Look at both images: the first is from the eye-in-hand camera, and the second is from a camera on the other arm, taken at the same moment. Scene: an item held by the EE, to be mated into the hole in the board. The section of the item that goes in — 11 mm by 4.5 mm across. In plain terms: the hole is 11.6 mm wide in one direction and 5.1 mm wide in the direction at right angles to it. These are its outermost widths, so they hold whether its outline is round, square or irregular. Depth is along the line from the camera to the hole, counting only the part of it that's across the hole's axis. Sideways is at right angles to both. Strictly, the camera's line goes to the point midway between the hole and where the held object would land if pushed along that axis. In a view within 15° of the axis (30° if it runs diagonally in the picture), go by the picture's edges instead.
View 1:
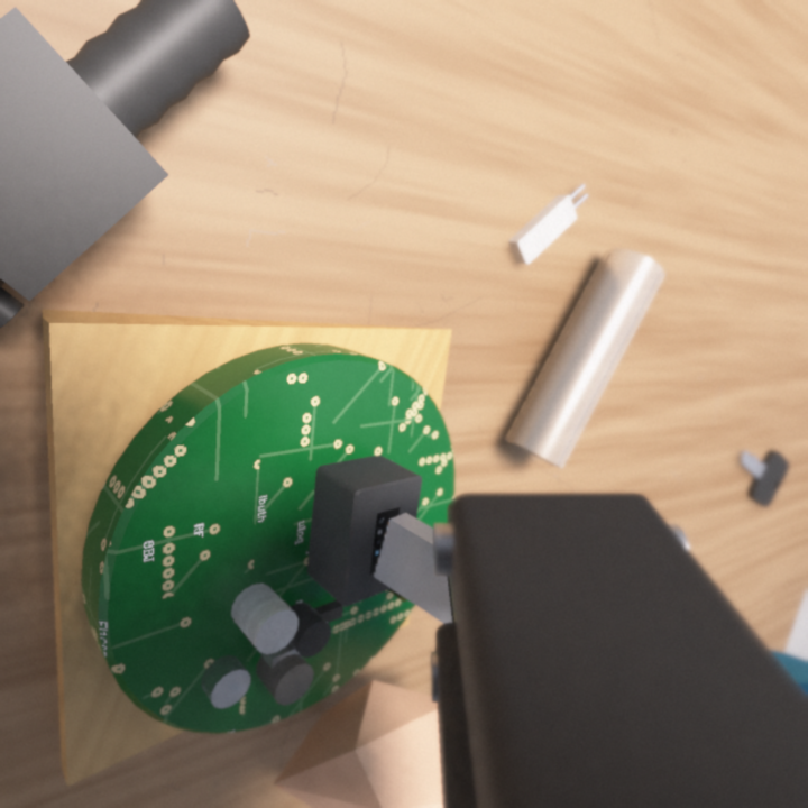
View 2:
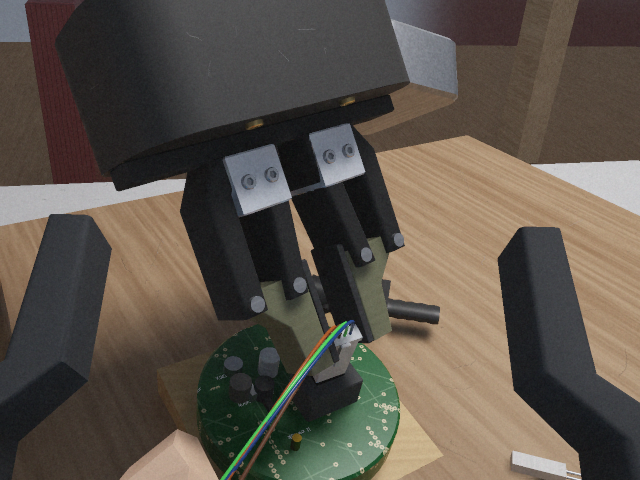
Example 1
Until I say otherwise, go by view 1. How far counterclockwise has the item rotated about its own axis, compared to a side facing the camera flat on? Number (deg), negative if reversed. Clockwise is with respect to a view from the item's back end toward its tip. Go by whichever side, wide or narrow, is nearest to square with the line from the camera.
33
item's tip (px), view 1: (388, 543)
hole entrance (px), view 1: (384, 541)
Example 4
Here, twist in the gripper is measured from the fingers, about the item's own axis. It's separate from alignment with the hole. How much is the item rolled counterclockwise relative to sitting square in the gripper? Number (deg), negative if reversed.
-13
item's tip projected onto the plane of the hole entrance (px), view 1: (384, 540)
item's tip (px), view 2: (327, 372)
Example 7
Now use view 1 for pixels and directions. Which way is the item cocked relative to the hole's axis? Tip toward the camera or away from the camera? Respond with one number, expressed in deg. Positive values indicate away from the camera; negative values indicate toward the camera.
-14
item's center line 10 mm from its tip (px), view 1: (437, 574)
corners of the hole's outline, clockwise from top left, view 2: (309, 375), (337, 364), (345, 374), (316, 385)
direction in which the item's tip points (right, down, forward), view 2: [-0.15, 0.61, 0.78]
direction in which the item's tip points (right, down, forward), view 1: [-0.79, -0.36, 0.50]
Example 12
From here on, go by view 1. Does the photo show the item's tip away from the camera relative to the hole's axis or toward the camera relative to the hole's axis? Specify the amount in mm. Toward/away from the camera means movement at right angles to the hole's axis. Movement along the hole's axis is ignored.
toward, 0.1 mm
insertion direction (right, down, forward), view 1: [-0.66, -0.27, 0.70]
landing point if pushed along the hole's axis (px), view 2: (327, 374)
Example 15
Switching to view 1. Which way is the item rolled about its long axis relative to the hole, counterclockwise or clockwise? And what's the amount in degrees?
clockwise, 5 deg
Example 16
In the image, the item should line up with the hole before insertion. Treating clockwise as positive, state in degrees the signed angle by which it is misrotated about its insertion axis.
+5°
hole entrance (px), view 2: (327, 374)
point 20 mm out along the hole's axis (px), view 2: (336, 334)
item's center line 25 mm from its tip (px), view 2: (341, 337)
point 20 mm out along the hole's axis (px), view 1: (472, 602)
